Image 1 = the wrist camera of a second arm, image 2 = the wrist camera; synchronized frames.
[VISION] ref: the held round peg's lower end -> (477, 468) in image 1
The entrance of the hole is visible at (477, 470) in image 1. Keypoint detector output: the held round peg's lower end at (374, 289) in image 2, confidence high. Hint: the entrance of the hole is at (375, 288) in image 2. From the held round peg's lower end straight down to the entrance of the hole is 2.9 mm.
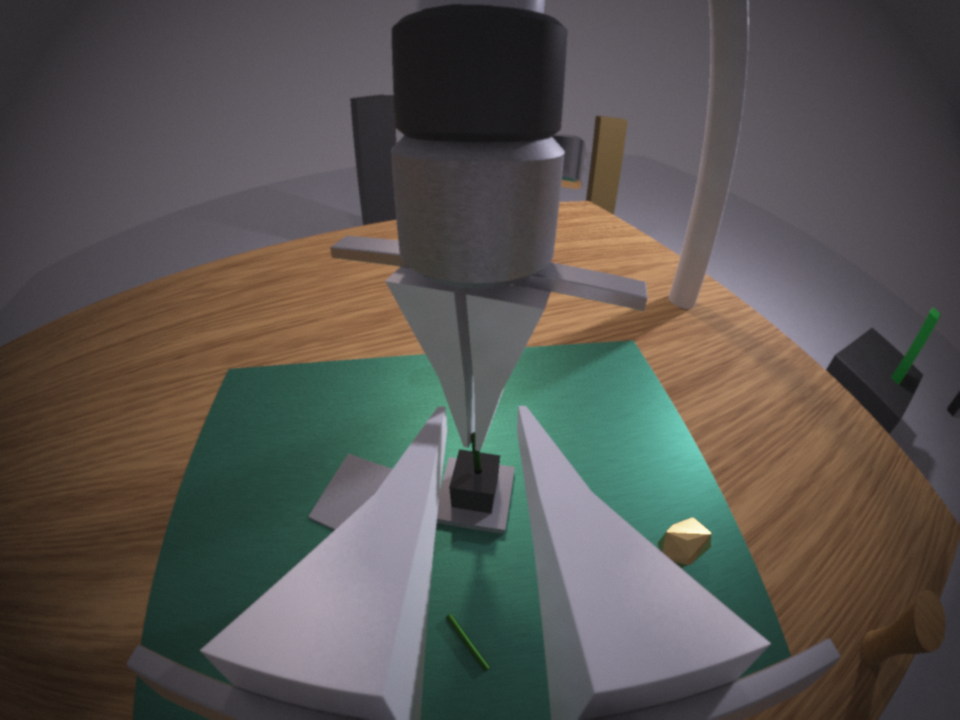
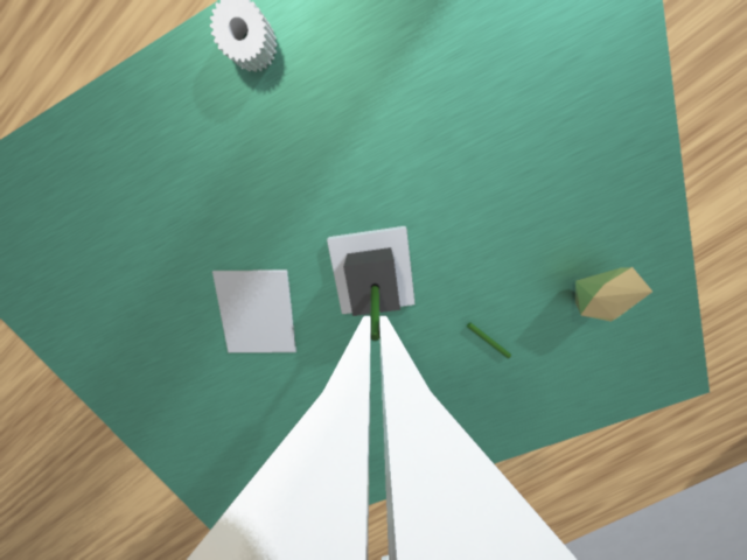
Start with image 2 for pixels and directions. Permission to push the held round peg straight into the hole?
Not yet. Tilt the held round peg's back end 8° nearer to the camera, pivoting on its tip. Then push it straight in.
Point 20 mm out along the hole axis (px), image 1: (478, 453)
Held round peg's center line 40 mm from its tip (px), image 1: (474, 437)
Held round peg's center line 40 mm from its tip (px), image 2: (375, 333)
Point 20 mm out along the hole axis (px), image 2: (375, 302)
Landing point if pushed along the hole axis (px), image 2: (374, 287)
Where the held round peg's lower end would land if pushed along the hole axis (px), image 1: (477, 470)

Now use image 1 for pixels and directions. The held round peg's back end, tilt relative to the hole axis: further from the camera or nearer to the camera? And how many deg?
Nearer, 8°

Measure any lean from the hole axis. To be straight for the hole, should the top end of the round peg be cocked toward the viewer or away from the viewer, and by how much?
Away from the viewer, 8°

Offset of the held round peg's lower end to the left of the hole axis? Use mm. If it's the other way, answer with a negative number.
0.1
